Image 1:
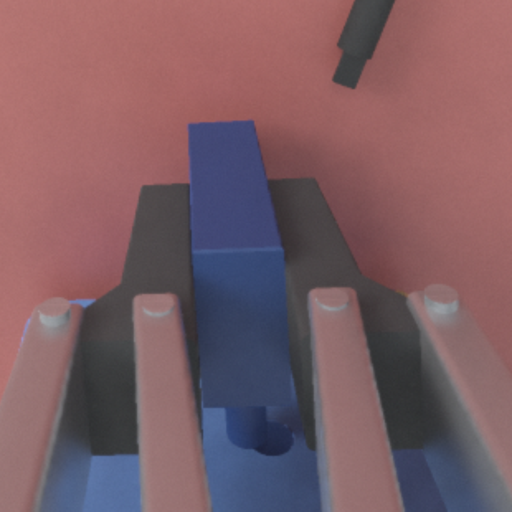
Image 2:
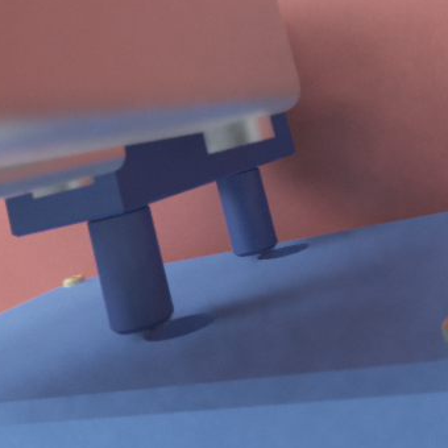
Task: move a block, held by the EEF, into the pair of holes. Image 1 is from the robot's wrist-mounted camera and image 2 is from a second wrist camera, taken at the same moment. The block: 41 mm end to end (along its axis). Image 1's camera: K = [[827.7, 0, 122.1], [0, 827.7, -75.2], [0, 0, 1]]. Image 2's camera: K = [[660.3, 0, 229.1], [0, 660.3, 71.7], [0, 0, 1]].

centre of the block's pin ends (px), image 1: [240, 370]
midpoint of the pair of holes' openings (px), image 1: [261, 372]
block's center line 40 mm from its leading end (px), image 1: [228, 181]
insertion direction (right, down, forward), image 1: [0.08, 0.98, 0.16]
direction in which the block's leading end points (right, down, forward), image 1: [0.08, 0.98, 0.16]
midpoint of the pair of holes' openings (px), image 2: [240, 282]
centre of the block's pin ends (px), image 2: [209, 281]
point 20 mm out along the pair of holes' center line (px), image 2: [204, 135]
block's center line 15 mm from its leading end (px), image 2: [183, 171]
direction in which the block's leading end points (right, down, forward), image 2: [0.25, 0.96, -0.11]
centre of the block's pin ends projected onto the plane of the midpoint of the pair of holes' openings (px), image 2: [211, 288]
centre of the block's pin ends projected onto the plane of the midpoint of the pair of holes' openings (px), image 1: [240, 375]

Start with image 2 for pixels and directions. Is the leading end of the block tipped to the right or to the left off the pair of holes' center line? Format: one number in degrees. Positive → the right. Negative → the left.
0

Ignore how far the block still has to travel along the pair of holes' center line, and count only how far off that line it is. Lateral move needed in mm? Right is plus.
3.9 mm

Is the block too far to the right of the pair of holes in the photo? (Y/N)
N

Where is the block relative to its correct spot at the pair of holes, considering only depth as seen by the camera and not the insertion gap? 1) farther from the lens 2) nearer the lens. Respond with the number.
1

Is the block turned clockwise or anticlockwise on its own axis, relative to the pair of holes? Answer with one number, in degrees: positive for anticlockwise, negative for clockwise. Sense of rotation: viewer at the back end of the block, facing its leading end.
0

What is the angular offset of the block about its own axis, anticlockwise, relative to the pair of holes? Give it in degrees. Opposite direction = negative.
0
